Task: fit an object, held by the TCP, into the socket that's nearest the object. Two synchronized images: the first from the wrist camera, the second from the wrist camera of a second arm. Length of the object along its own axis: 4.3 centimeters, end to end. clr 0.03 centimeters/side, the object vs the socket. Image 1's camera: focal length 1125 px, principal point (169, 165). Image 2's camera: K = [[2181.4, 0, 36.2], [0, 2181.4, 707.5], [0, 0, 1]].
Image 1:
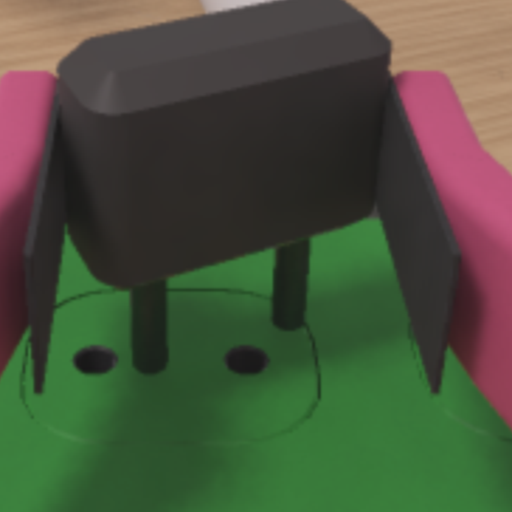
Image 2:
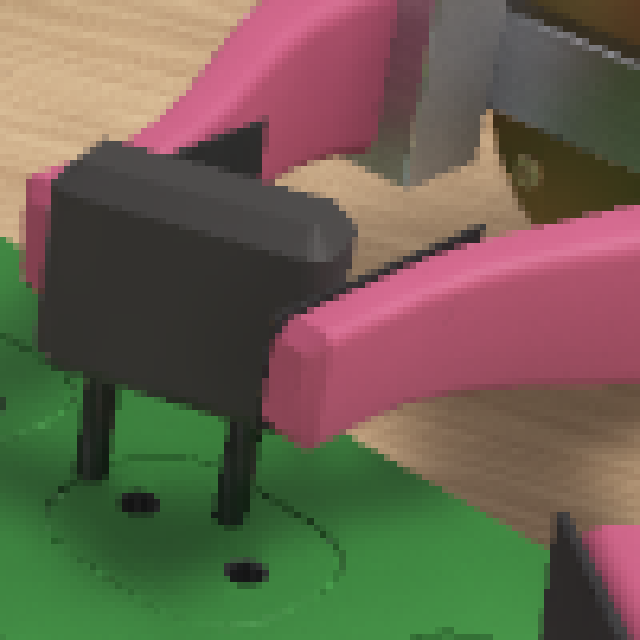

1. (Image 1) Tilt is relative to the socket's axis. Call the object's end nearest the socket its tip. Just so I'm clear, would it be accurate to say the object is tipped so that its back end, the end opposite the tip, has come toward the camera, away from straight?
Yes
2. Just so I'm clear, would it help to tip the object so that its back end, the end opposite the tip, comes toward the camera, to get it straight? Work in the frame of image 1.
No
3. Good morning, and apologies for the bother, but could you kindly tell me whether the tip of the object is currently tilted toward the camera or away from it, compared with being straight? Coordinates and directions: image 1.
Away
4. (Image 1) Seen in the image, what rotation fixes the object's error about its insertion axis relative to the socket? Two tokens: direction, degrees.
clockwise 24
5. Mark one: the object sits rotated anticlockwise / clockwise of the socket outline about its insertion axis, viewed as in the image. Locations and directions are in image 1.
anticlockwise
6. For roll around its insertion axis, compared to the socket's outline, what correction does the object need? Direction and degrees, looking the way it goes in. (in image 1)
Clockwise 24°
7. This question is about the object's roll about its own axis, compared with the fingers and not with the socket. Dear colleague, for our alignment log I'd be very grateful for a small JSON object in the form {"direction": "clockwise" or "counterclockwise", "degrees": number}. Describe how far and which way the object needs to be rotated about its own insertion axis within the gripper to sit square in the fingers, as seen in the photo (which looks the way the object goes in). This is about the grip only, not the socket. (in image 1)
{"direction": "clockwise", "degrees": 24}
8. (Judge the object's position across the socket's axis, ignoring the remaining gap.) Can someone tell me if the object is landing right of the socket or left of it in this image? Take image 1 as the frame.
It's landing right of it.
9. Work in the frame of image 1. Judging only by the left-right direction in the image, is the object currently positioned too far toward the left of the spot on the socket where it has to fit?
No
